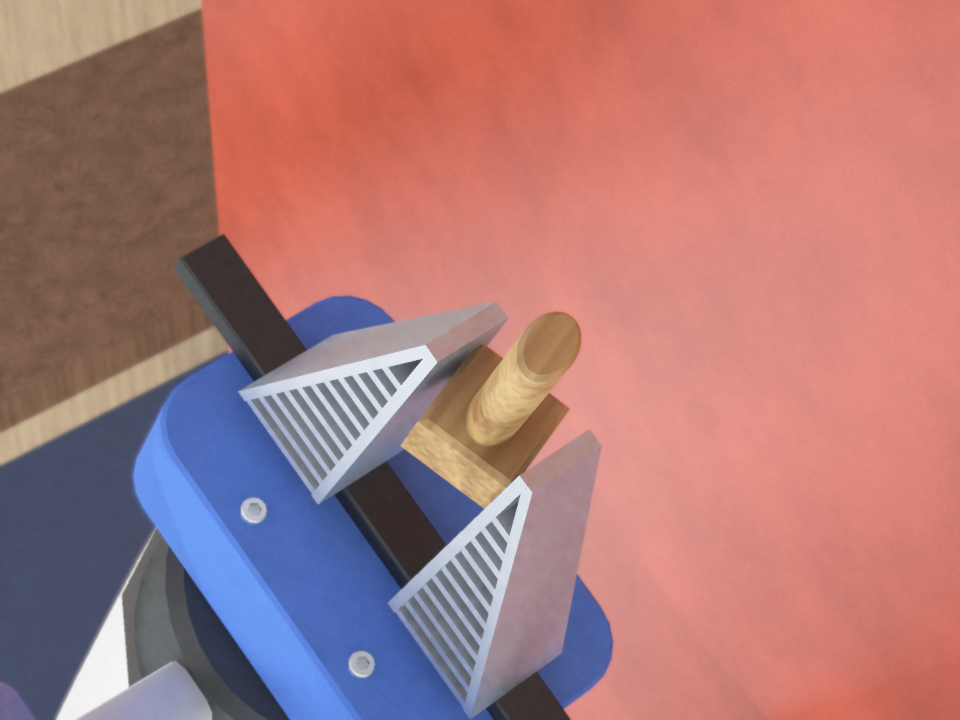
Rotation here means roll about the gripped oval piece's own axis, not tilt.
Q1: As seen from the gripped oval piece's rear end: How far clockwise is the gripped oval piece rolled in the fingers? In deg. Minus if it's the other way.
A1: 18
